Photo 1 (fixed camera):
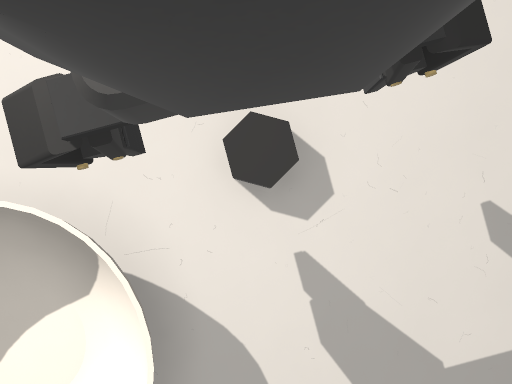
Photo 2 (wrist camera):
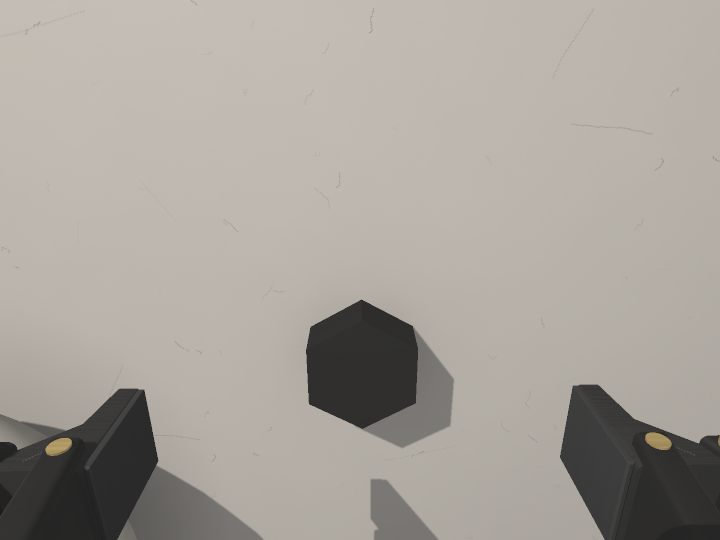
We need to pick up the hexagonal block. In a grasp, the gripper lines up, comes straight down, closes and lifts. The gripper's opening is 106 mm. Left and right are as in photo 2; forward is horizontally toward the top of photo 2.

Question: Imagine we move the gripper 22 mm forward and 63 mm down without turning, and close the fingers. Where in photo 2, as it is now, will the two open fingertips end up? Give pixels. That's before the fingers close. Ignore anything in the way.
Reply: (211, 259) and (505, 257)

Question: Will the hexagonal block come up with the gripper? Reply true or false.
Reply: false

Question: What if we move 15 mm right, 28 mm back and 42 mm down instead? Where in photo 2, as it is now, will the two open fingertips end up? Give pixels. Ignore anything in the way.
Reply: (253, 411) and (547, 409)

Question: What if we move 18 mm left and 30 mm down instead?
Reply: (132, 363) and (469, 360)

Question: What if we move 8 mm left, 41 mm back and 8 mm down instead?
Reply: (156, 518) and (505, 515)

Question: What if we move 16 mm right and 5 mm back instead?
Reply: (218, 441) and (624, 437)

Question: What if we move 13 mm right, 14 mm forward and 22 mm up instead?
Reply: (162, 441) and (683, 436)

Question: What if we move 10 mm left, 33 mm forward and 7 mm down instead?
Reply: (100, 297) and (533, 293)
